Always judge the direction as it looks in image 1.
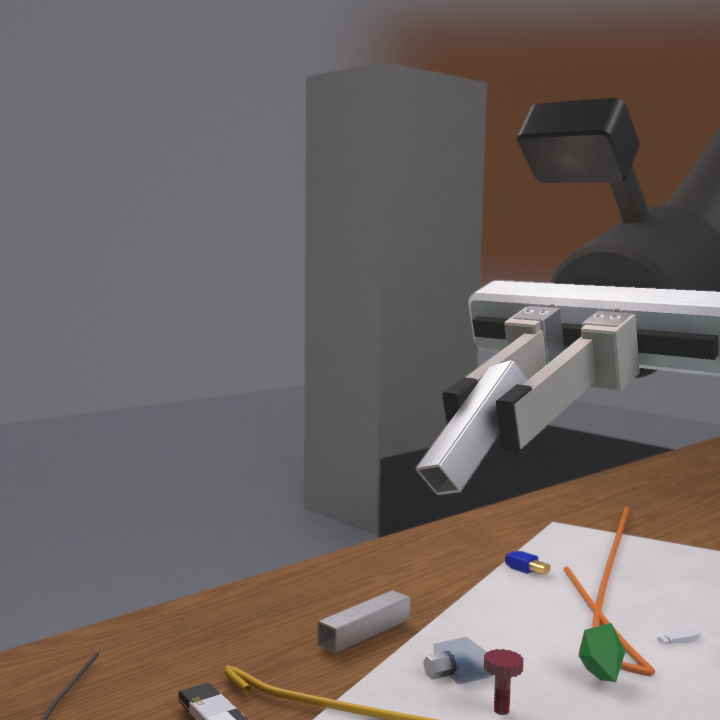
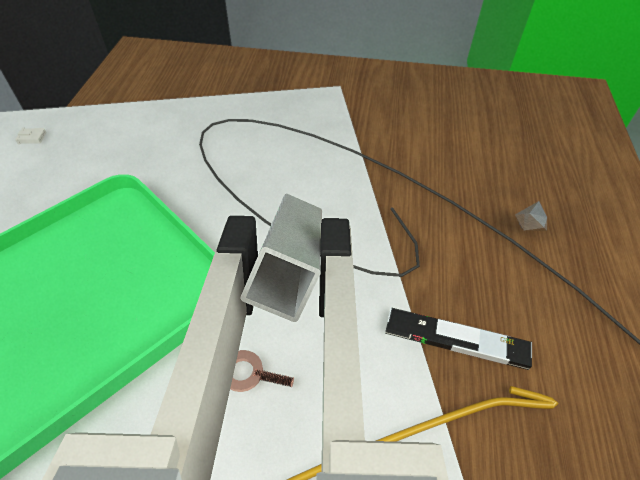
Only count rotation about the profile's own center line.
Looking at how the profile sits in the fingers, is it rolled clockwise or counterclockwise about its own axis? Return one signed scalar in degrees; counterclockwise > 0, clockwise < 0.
23
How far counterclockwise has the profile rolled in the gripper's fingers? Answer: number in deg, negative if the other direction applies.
23
